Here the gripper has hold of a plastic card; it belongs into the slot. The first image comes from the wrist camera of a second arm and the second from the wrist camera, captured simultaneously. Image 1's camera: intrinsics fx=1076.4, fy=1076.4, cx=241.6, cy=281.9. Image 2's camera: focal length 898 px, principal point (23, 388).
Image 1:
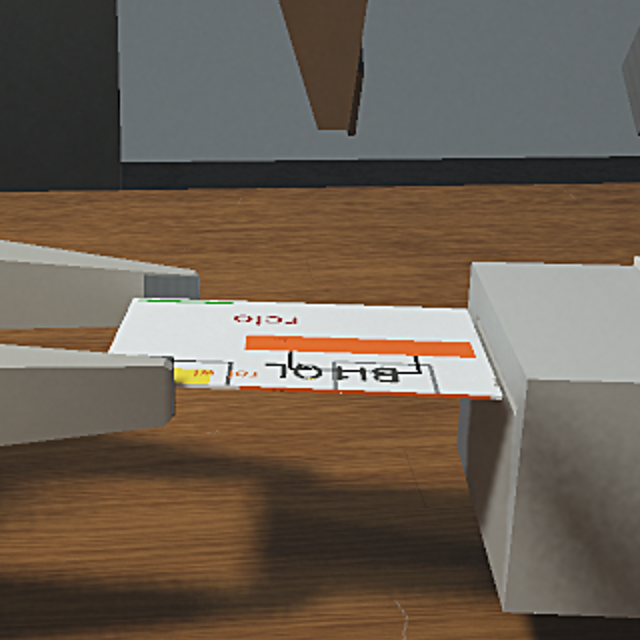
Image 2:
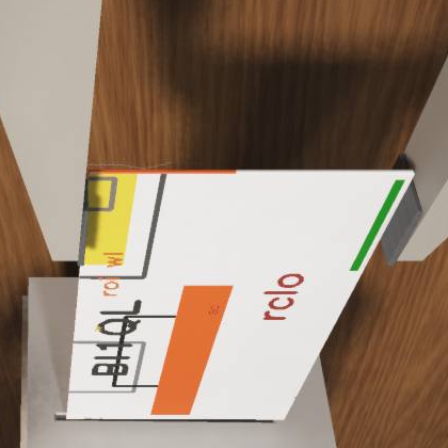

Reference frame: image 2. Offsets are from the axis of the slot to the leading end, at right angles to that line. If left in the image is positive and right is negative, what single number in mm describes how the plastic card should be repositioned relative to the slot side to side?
+2.4 mm

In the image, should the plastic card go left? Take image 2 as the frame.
Yes

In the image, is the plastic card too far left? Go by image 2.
No

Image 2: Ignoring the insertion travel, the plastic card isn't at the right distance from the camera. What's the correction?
Move it farther from the camera.
